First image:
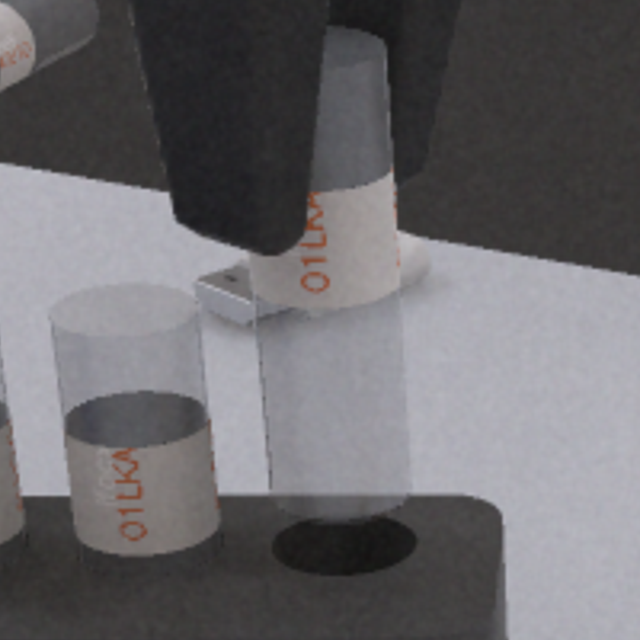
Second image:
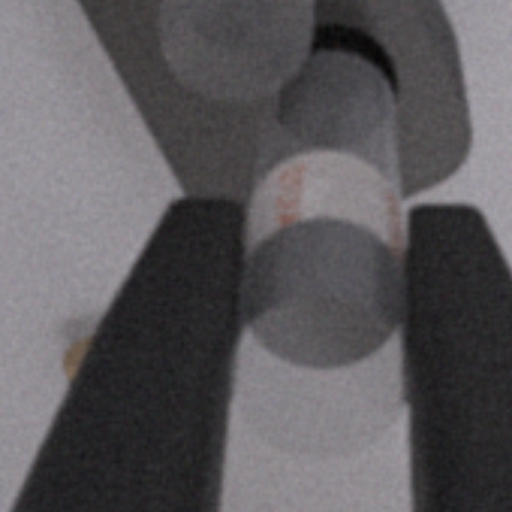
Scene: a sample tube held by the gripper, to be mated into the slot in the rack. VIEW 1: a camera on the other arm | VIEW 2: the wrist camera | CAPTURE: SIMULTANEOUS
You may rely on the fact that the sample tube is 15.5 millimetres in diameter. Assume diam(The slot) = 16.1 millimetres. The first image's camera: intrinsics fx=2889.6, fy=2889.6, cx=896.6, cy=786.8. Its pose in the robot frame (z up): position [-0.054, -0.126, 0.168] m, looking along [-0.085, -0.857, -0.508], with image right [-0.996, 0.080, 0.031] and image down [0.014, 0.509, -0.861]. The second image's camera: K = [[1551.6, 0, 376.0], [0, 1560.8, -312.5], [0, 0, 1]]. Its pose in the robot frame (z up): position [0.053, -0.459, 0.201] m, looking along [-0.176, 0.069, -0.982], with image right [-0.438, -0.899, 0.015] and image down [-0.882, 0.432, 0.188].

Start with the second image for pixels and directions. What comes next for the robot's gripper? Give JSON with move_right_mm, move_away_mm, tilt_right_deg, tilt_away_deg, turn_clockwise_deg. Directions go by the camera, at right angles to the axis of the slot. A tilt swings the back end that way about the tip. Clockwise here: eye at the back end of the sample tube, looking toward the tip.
{"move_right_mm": 0.2, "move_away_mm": -0.2, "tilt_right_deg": 0, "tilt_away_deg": 0, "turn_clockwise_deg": 0}
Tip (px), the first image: (341, 497)
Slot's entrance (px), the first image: (344, 543)
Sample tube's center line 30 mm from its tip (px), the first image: (322, 237)
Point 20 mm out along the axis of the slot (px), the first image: (332, 376)
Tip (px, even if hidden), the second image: (329, 109)
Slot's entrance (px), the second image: (332, 86)
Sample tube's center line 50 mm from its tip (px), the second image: (320, 376)
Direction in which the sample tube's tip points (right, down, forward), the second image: [-0.01, -0.19, 0.98]
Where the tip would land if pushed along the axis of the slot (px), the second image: (330, 87)
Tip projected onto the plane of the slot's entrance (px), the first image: (345, 545)
